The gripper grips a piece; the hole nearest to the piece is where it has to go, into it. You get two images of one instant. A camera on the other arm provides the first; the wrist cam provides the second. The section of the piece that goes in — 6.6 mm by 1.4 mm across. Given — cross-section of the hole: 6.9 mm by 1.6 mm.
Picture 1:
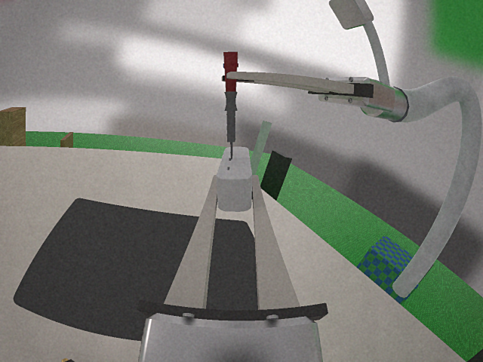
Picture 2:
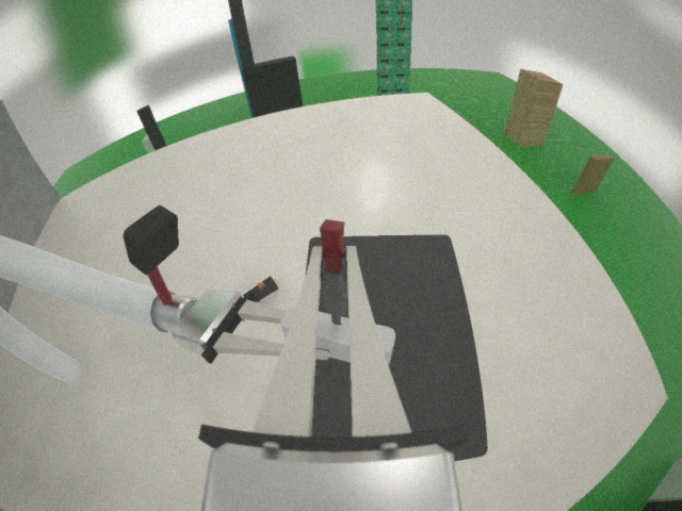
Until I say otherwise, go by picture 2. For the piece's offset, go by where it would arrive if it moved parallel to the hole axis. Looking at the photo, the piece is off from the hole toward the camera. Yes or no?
Yes
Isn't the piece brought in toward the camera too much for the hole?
Yes
